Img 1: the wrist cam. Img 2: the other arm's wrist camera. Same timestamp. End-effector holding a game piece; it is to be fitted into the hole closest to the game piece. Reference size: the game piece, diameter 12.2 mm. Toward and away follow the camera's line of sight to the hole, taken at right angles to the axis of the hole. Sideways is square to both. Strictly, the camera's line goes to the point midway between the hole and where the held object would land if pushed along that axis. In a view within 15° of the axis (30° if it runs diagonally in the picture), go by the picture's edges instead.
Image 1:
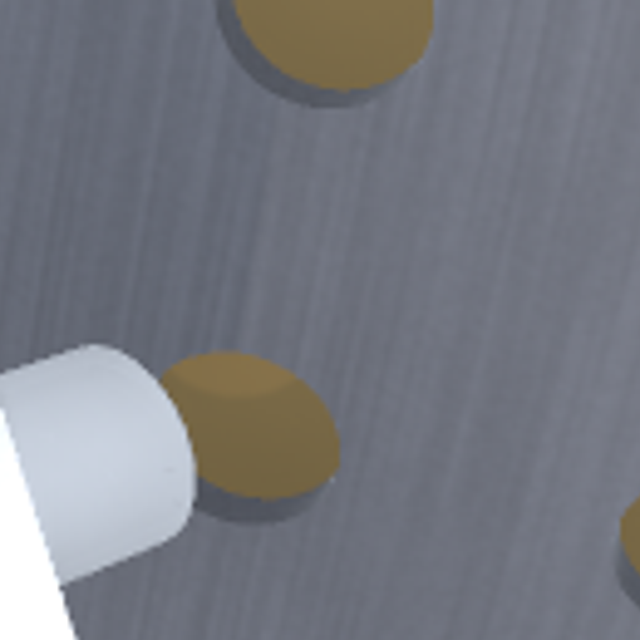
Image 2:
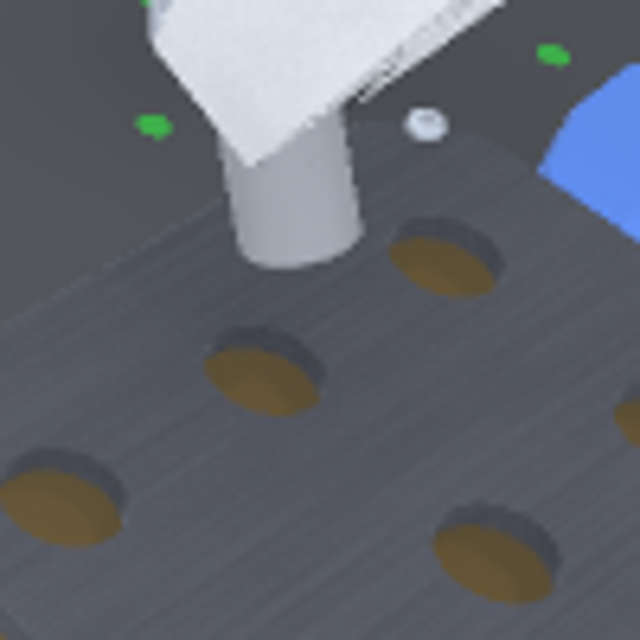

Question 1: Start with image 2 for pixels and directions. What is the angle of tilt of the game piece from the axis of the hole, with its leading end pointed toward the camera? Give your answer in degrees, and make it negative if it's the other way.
12
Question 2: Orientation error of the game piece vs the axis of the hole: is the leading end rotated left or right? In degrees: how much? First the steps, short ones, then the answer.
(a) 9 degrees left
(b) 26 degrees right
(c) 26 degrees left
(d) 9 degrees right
Leading end at (300, 243)
10 mm back along its center line: (284, 153)
If it were straight, that would be at (326, 169)
The difference has a component of 45.2 px left
At about 10.3 px/mm, that's 45.2 / 10.3 = 4.4 mm
Its tail end leans asin(4.4 / 10) = 26° that way, so its leading end points right
Final answer: b
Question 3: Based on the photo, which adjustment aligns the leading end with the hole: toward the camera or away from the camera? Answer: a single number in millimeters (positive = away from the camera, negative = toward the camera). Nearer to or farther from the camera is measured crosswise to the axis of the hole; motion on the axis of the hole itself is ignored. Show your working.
Image 2: leading end at (300, 243), hole at (265, 369)
Image 1: leading end at (125, 443), hole at (238, 440)
Let g be the gap along the axis, d the offset away from image 2's camera, and s the offset to the right in image 2
s ≈ -0.8 mm
In image 2 it looks 13.2 mm out along the axis: 0.74 g + 0.68 d = 13.2
In image 1 it looks 3.3 mm out along the axis: 0.57 g - 0.58 d - 0.58 s = 3.3
Solving: g = 11.7 mm, d = 6.6 mm
Final answer: -6.6
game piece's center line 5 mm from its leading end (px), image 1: (55, 470)
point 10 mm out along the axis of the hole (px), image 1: (186, 521)
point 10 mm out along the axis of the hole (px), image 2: (289, 299)
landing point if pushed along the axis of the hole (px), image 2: (272, 326)
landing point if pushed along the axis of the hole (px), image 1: (193, 351)
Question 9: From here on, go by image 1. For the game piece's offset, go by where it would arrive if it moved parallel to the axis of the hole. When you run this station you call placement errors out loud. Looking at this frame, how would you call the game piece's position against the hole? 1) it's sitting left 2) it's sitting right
1
